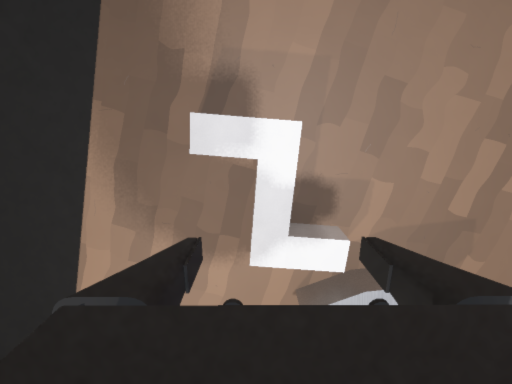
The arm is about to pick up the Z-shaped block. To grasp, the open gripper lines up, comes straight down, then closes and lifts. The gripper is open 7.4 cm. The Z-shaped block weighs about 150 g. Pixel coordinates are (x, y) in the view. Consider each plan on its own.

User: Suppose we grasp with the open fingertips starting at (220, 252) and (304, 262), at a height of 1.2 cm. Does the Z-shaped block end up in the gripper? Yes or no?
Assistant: No

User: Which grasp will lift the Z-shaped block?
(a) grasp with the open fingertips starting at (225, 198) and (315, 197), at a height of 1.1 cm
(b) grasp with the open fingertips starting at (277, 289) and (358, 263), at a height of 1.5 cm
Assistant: (a)

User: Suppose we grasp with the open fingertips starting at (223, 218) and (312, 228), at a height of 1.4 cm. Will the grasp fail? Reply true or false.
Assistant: true
